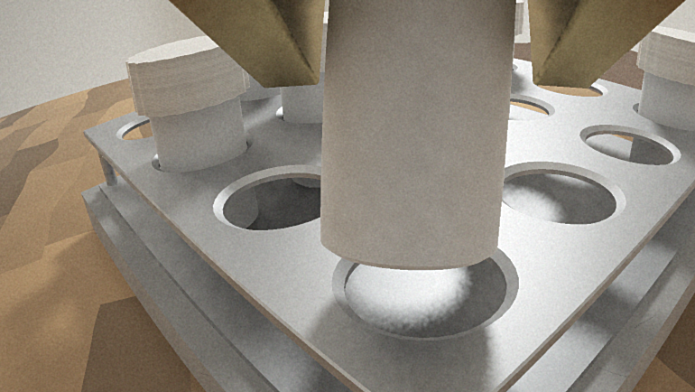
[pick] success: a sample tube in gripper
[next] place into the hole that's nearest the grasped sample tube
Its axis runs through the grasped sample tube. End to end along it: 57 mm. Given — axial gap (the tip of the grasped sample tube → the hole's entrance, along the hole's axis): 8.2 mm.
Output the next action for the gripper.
Tilt the sample tube's back end 4° to the left and 19° nearer to the camera, pivoting on its lower end. Shift the sample tube 3 mm to the right and 4 mm further from the camera. Then slide it straight in.

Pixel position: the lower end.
[409, 246]

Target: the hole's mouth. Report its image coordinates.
[425, 274]

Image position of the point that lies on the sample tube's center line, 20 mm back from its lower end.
[415, 117]

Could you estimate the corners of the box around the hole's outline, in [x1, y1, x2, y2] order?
[343, 231, 507, 330]

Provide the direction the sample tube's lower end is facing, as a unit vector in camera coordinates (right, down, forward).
[-0.06, 0.95, 0.29]

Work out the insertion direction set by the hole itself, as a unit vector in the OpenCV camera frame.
[-0.01, 0.81, 0.58]

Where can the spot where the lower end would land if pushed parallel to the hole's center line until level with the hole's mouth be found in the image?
[410, 287]
